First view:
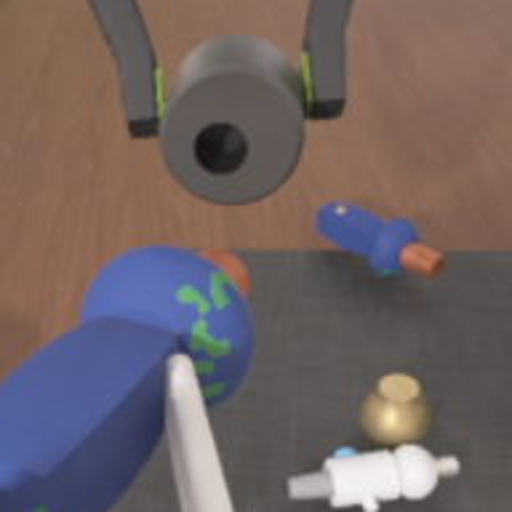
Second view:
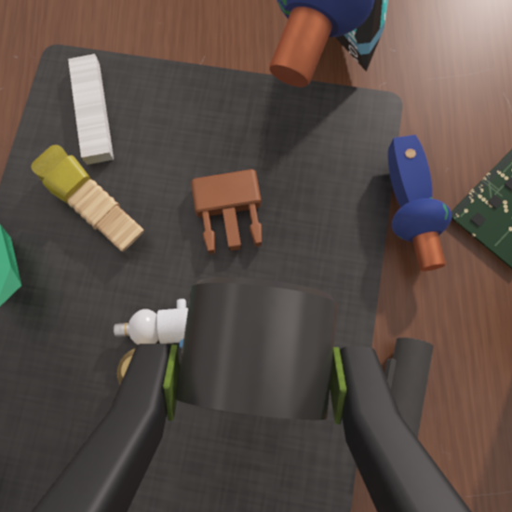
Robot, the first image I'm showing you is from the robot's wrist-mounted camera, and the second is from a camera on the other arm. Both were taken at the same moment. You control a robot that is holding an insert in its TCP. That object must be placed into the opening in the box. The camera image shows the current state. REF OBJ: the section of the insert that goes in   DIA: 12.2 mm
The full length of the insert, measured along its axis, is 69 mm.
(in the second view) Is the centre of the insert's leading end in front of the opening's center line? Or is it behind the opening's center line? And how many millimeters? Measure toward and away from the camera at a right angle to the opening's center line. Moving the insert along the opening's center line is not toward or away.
Behind, 1.7 mm
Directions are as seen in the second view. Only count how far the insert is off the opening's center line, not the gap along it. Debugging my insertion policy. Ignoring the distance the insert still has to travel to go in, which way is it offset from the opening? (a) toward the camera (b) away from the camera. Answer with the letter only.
b
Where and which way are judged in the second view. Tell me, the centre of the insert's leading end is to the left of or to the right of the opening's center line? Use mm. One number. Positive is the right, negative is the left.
-2.9
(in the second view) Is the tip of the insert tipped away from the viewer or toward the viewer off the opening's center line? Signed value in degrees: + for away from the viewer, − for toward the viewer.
10
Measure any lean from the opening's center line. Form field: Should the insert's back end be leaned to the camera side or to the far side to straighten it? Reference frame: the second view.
The back end should be leaned 10° to the far side.
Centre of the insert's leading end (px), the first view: (218, 279)
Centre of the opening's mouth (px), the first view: (220, 149)
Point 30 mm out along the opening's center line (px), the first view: (212, 199)
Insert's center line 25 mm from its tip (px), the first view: (164, 334)
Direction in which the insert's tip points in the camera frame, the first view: [0.39, -0.44, 0.81]
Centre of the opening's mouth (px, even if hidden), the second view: (274, 293)
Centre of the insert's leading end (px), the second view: (288, 76)
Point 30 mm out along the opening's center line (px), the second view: (287, 182)
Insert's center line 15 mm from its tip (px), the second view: (309, 25)
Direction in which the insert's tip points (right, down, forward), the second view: [-0.38, 0.92, 0.04]
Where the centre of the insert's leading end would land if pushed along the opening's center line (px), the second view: (263, 292)
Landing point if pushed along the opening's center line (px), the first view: (232, 155)
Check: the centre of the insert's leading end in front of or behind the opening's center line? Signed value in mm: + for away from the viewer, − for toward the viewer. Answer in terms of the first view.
1.1
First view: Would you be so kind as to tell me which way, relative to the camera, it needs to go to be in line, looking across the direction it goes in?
Toward the camera
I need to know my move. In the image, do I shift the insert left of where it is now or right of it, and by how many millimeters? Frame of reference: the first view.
Left of it, 3.2 mm
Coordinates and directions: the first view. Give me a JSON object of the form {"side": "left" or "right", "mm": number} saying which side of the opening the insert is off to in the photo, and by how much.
{"side": "right", "mm": 3.2}
